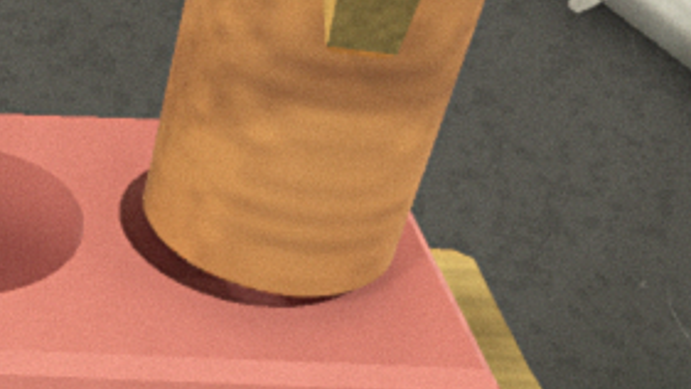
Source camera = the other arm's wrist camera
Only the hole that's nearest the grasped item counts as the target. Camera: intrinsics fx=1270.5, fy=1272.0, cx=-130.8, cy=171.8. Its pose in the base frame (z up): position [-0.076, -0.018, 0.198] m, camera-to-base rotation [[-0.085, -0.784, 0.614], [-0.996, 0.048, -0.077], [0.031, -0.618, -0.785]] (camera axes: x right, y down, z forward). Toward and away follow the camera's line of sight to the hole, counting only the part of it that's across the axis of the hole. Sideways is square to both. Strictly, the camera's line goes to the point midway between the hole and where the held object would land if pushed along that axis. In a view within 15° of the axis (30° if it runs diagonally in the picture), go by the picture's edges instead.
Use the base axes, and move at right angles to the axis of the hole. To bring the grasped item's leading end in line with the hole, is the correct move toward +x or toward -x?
+x
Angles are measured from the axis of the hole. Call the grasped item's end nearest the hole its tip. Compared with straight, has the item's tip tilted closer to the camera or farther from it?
Closer to the camera.
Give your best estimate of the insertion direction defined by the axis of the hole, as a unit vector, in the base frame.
[-0.29, 0.00, -0.96]
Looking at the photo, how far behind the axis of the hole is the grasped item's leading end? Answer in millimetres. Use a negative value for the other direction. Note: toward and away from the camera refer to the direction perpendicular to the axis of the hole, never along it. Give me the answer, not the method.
-1.4
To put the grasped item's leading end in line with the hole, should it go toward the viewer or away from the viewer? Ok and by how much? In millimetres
away, 1.4 mm
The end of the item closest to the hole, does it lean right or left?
It leans left.
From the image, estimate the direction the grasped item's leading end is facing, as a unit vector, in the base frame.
[-0.31, 0.06, -0.95]
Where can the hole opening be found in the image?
[246, 224]
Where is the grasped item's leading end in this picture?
[265, 223]
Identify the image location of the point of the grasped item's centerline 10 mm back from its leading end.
[294, 118]
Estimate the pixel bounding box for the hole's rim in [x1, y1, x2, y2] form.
[118, 154, 376, 307]
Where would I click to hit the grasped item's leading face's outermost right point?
[385, 253]
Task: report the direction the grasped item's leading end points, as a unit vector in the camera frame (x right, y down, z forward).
[-0.06, 0.84, 0.55]
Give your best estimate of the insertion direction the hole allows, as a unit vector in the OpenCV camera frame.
[-0.01, 0.82, 0.57]
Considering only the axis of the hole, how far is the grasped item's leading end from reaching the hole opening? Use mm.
1.5 mm
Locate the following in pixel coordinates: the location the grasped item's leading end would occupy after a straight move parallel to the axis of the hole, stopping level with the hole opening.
[261, 238]
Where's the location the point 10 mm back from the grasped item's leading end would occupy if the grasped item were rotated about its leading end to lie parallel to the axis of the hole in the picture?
[289, 120]
